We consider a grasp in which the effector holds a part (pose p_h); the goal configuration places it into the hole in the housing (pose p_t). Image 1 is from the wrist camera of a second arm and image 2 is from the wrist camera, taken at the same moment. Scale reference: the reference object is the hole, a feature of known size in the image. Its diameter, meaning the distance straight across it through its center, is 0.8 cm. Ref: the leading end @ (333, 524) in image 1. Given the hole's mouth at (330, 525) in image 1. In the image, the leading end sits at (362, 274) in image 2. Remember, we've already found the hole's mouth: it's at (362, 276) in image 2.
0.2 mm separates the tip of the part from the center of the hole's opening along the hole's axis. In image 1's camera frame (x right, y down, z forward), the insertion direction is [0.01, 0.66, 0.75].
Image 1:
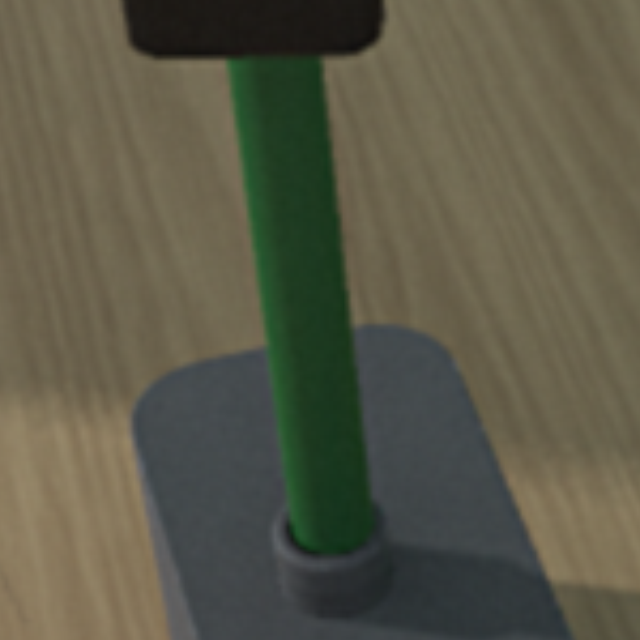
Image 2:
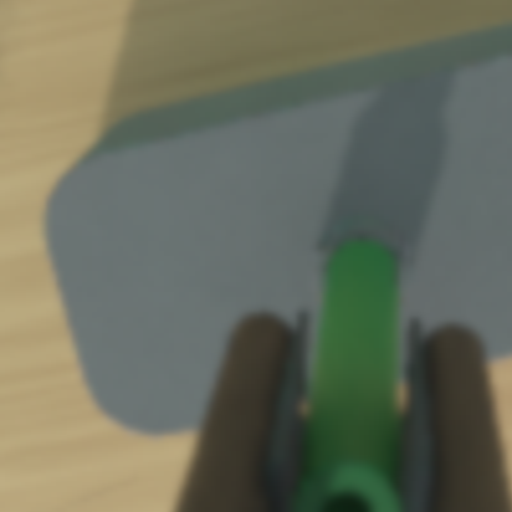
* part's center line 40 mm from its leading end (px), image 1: (288, 172)
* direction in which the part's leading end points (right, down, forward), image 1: [0.01, 0.66, 0.75]
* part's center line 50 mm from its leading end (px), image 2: (354, 404)
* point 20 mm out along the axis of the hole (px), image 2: (359, 321)
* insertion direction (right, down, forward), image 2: [-0.04, -0.23, 0.97]
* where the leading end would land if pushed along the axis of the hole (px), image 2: (362, 273)
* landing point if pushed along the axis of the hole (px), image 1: (333, 525)
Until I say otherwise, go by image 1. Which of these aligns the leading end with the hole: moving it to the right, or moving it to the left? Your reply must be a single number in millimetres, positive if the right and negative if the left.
-0.3
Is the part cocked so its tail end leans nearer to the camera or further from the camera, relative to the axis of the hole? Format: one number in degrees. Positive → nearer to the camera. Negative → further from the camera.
0
